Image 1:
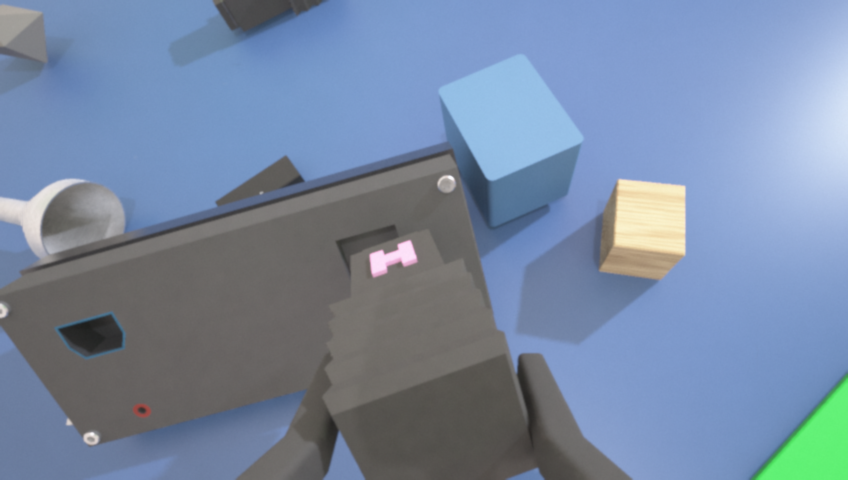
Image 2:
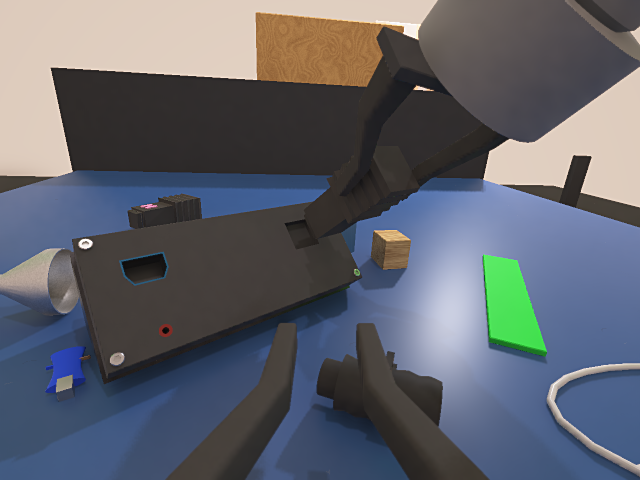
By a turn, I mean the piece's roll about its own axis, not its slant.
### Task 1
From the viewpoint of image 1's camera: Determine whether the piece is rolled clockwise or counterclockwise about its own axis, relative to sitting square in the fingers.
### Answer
counterclockwise
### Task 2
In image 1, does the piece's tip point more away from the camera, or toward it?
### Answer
away
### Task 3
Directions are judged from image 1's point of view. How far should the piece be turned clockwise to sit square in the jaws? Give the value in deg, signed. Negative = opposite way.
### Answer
17
